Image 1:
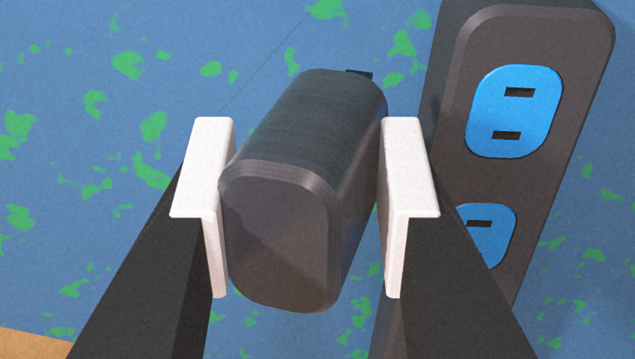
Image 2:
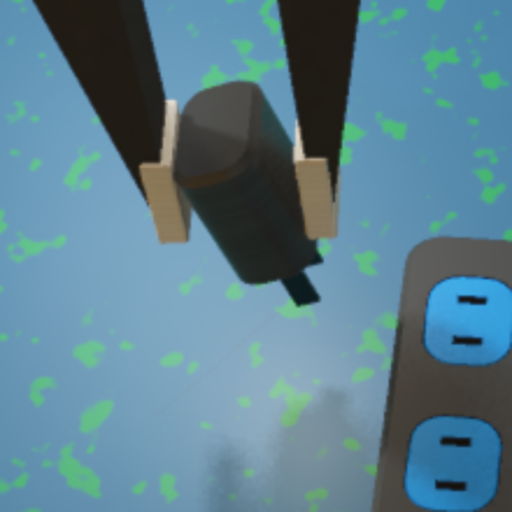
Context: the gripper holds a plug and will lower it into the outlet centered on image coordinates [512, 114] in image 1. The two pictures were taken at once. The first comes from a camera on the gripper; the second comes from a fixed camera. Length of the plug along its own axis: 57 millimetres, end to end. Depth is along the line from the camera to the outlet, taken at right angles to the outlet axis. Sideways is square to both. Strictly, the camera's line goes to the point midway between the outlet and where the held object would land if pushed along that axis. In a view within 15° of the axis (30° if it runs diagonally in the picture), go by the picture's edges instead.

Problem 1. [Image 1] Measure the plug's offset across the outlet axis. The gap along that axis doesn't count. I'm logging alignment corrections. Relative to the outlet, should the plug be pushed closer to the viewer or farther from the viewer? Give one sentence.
It should be pushed farther from the viewer.

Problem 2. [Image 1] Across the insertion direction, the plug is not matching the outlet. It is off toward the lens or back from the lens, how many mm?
Toward the lens, 23.7 mm.

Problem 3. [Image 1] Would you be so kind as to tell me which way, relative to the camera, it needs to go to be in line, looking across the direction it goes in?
Away from the camera

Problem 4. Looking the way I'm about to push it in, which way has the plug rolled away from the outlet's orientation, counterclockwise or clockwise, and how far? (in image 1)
Counterclockwise, 5°.

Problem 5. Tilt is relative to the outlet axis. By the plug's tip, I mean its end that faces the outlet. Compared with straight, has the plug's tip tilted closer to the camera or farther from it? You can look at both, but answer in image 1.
Farther from the camera.

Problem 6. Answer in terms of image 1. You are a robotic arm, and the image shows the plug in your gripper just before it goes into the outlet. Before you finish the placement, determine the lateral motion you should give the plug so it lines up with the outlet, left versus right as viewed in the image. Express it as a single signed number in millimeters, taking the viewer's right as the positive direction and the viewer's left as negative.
+33.0 mm

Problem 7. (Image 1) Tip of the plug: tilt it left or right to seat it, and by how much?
Left by 17°

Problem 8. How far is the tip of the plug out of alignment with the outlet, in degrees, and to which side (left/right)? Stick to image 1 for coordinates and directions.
17 degrees, right

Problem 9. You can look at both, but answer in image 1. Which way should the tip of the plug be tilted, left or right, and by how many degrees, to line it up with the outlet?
Left, 17 degrees
